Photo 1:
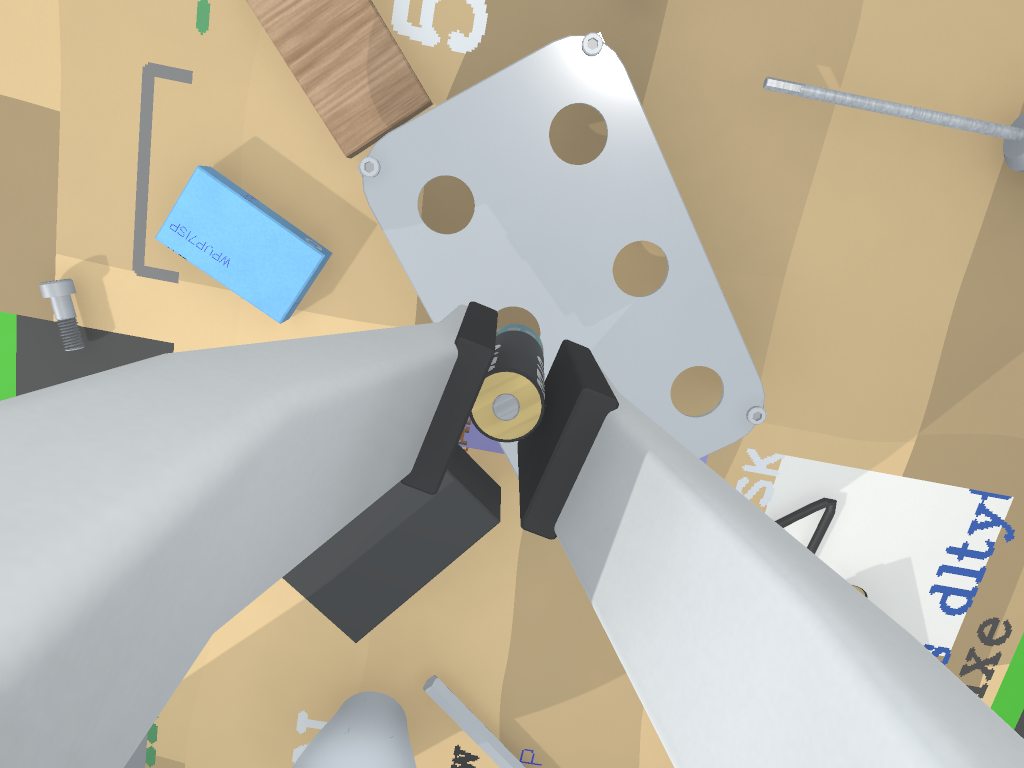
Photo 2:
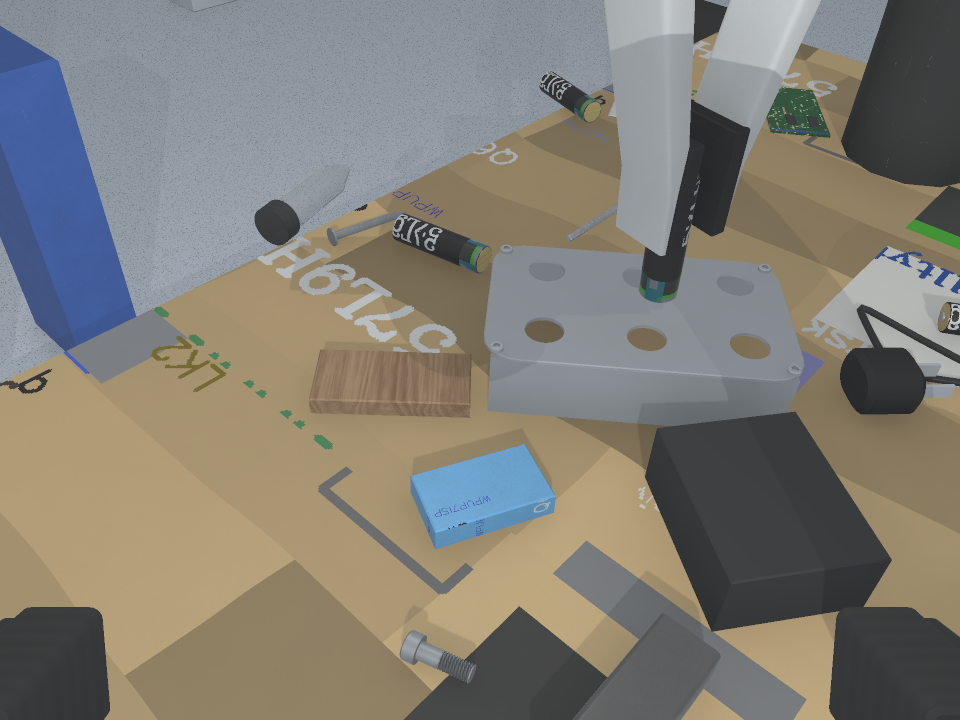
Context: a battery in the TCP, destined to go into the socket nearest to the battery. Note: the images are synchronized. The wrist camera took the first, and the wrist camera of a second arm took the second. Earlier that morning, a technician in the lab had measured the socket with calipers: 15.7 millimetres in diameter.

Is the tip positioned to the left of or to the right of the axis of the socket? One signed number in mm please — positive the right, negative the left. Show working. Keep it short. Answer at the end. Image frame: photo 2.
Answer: Tip at (657, 291), socket at (646, 337)
Gap along the axis ≈ 22.4 mm
Pushed straight in, it lands at (647, 337)
Its miss has a component of 0.8 px to the right
Scale that way ≈ 2.6 px/mm
Offset = 0.8 / 2.6 = 0.3 mm
So: 0.3

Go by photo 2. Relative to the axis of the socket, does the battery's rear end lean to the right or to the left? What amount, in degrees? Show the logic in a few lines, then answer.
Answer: Tip at (657, 291)
10 mm back along its center line: (661, 270)
If it were straight, that would be at (662, 269)
The difference has a component of 0.8 px to the left
At about 2.79 px/mm, that's 0.8 / 2.79 = 0.3 mm
Its rear end leans asin(0.3 / 10) = 2° that way, so its tip points to the right
So: left, 2 degrees

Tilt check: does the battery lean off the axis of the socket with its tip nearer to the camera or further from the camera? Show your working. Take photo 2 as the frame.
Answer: If it were straight, the battery would be seen about 54° from end-on
It's seen about 52° from end-on
Its rear end leans 54 - 52 = 2° nearer to the camera, so its tip points further from the camera
So: further
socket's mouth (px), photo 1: (512, 333)
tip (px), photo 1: (515, 351)
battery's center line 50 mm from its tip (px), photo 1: (506, 406)
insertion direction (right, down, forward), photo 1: [0.00, -0.25, 0.97]
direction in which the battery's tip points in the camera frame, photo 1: [0.04, -0.24, 0.97]
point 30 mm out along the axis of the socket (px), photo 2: (660, 275)
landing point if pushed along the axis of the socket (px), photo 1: (514, 334)

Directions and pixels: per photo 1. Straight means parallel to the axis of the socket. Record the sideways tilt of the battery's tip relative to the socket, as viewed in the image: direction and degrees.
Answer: Right, 3°

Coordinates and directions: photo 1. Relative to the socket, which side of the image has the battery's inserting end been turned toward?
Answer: Right
